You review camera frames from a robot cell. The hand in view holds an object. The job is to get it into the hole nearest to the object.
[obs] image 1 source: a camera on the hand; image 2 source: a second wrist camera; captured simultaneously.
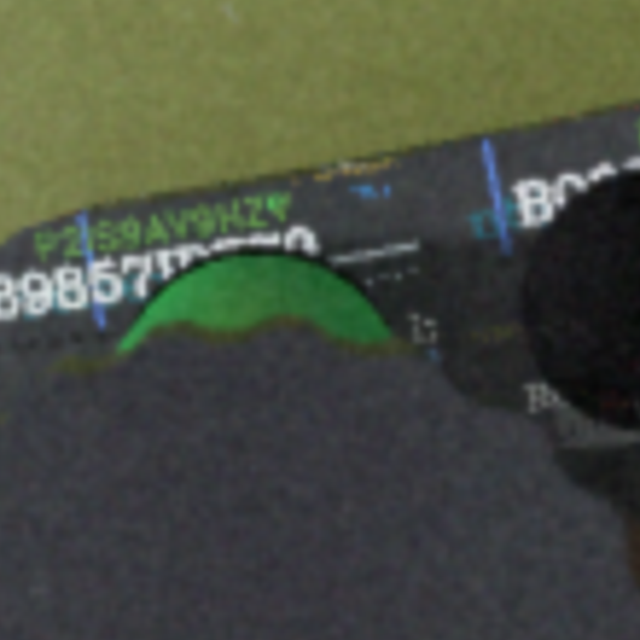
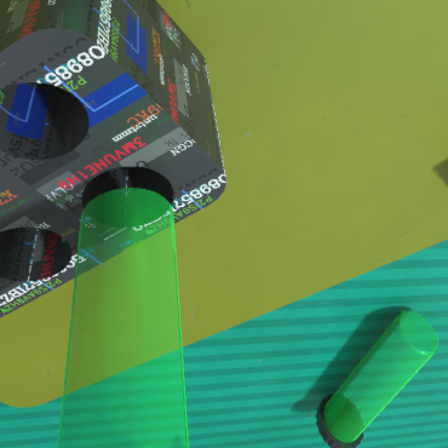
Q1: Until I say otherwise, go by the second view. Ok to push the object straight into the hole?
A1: Yes. It's lined up and straight, so guide it straight in.
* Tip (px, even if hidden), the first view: (260, 390)
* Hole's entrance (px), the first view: (260, 380)
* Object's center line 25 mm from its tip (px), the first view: (259, 429)
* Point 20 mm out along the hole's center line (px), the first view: (260, 408)
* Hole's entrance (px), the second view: (128, 198)
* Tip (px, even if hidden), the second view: (127, 216)
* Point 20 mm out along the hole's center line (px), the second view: (127, 263)
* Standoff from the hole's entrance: 6.1 mm
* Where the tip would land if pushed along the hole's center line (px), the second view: (128, 197)
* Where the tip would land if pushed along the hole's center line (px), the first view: (260, 382)
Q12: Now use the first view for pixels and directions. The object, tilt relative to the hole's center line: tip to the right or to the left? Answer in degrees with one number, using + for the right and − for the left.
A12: 0
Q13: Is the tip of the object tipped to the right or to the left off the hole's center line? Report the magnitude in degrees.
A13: 0 deg
